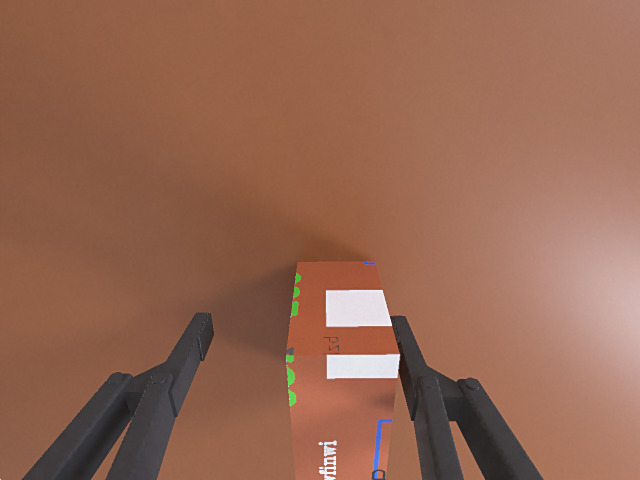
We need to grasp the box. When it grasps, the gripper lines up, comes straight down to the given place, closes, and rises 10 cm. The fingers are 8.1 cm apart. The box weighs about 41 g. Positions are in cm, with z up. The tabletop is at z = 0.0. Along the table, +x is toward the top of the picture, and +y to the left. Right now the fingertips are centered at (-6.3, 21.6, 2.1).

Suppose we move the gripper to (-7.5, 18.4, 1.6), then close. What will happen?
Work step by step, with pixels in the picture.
Open fingertips: (283, 336) and (449, 339)
Their height above the table: 1.6 cm
Way in: clear.
The fingers overlap it by 4.5 cm from their tips.
Width at the pads: 3.7 cm
Once gripped, the pads press on it head-on.
Weight: about 41 g
Center of mass: (338, 362), 0.2 cm horizontally from the middle of where it's gripped
The pads can hold that.
Answer: It's held firmly, and lifts cleanly.

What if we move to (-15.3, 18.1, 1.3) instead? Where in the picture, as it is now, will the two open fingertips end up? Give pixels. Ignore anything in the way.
(295, 433) and (430, 435)

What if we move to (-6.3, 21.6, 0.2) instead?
(223, 299) and (382, 301)
